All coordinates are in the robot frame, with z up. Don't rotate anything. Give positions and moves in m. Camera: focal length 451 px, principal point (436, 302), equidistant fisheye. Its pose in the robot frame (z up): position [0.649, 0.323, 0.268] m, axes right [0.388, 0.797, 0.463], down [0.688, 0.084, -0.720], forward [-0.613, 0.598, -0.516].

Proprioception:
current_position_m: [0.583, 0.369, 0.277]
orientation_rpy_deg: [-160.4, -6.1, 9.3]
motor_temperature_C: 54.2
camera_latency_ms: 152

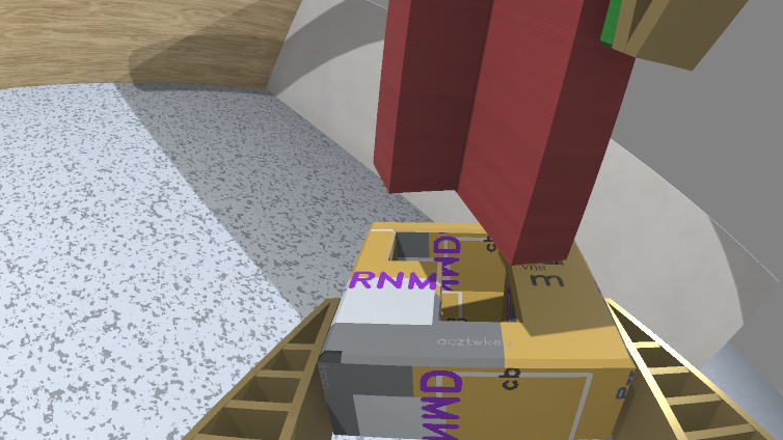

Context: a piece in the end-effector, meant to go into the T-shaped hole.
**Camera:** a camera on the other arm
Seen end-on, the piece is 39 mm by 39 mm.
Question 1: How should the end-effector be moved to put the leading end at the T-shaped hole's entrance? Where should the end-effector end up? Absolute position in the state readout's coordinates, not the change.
[0.576, 0.382, 0.257]
